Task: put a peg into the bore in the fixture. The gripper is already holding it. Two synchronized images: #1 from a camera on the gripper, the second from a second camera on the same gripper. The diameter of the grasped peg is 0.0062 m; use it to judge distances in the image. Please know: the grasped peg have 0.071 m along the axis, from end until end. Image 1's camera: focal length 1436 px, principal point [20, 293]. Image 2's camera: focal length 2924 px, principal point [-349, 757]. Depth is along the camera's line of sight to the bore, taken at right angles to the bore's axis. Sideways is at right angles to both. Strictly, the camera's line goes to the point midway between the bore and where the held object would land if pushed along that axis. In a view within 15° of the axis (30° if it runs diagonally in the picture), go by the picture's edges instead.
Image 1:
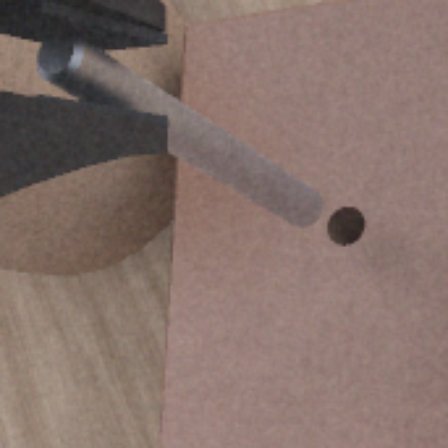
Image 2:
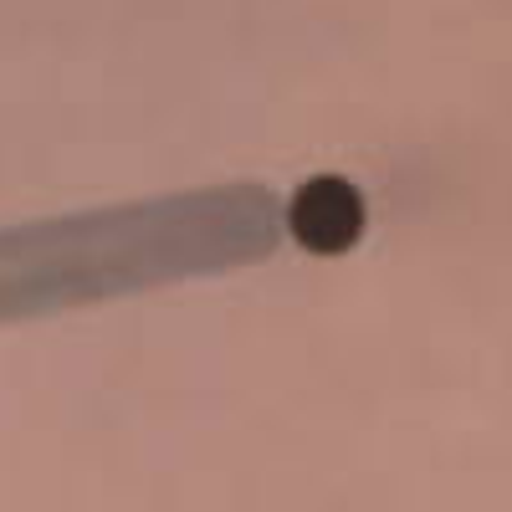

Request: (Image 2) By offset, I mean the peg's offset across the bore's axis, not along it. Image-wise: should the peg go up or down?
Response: Down
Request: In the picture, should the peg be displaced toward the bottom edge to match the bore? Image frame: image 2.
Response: Yes
